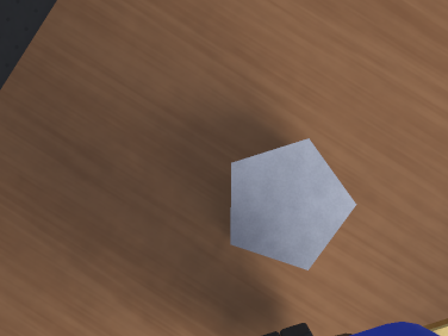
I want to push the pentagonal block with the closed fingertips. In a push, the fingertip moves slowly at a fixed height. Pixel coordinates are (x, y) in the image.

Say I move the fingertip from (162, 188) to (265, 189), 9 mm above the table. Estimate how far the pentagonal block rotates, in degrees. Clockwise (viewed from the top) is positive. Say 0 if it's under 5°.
13
